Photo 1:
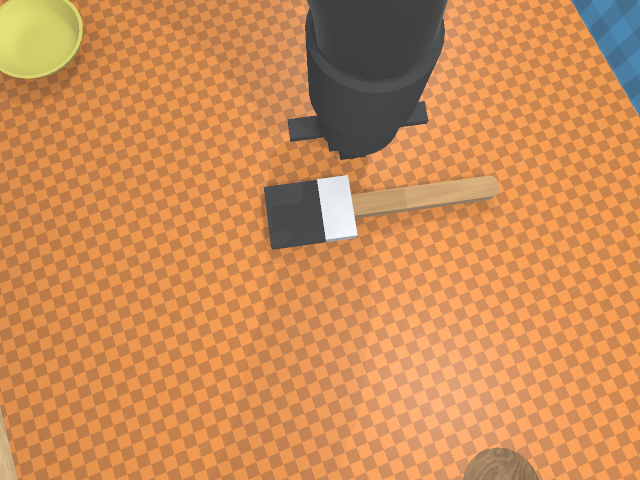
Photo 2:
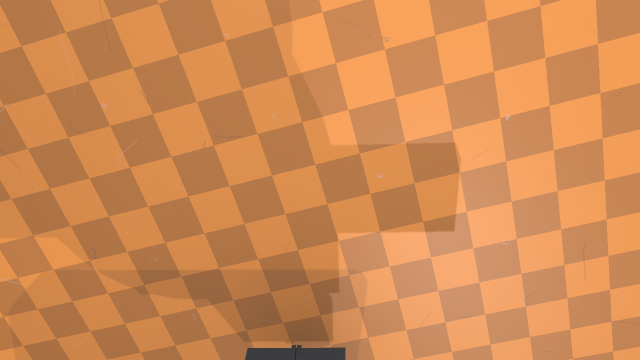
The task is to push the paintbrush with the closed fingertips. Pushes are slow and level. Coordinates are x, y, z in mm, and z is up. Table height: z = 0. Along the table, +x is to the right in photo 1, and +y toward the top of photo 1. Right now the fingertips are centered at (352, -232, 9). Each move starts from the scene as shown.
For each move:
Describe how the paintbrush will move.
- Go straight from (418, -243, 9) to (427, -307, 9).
It slides, and turns clockwise by about 30° (seen from above).
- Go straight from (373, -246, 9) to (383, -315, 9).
It slides, and turns clockwise by about 35° (seen from above).
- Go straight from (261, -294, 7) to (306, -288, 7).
It slides along with almost no turn.
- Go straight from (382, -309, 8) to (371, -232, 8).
It slides, and turns counterclockwise by about 40° (seen from above).
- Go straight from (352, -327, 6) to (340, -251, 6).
It slides, and turns clockwise by about 25° (seen from above).
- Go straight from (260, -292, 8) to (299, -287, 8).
It slides along with almost no turn.
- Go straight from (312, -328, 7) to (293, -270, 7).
It slides, and turns clockwise by about 25° (seen from above).
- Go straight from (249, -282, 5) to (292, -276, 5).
It slides along with almost no turn.
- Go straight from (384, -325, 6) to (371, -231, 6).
It slides, and turns counterclockwise by about 40° (seen from above).
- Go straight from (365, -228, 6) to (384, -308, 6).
It slides, and turns clockwise by about 30° (seen from above).
